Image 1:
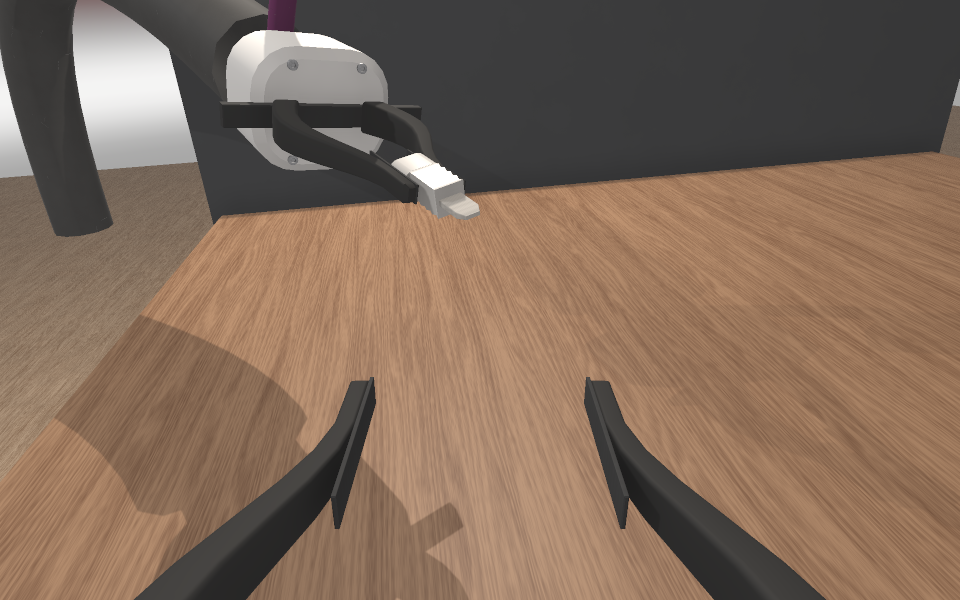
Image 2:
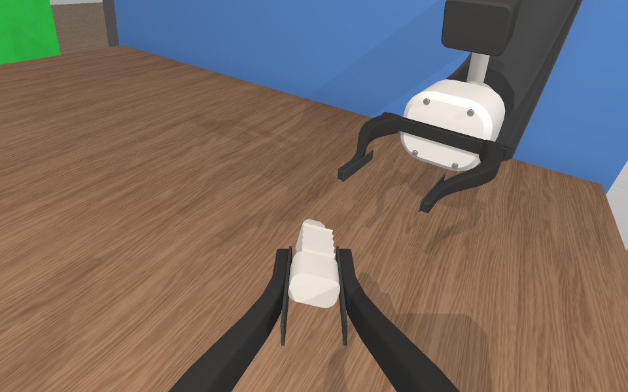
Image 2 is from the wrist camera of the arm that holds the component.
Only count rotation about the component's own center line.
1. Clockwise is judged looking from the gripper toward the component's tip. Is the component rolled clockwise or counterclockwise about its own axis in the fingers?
clockwise
